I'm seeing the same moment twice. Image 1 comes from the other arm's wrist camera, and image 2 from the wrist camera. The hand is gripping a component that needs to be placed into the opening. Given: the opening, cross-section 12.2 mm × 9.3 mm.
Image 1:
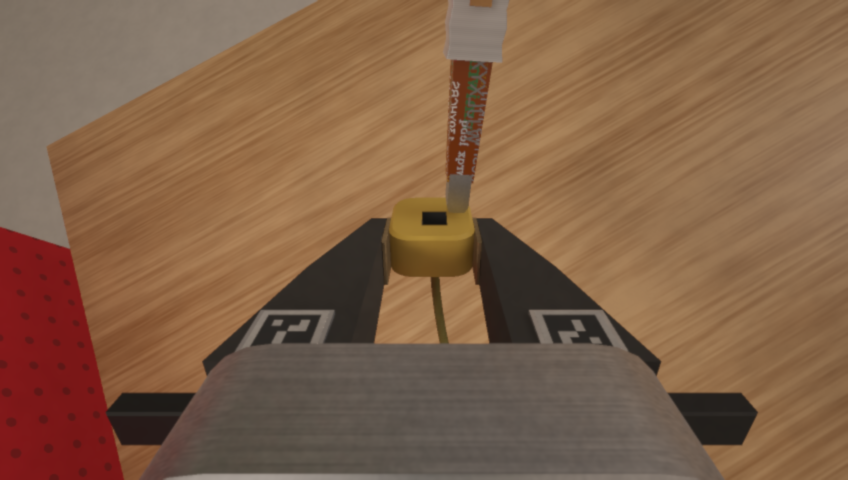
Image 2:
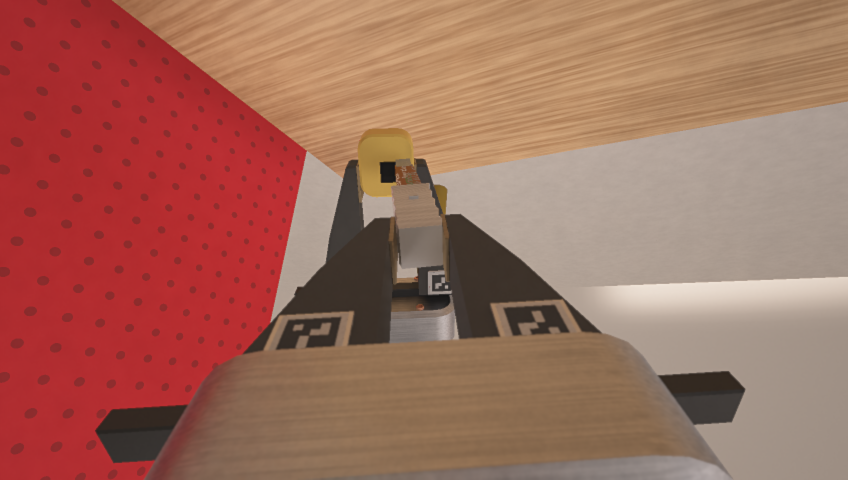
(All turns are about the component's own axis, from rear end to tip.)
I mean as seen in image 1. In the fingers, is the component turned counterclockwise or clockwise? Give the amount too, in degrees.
0°
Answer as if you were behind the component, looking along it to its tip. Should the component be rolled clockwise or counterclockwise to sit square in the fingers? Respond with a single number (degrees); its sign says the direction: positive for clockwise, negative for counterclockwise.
0
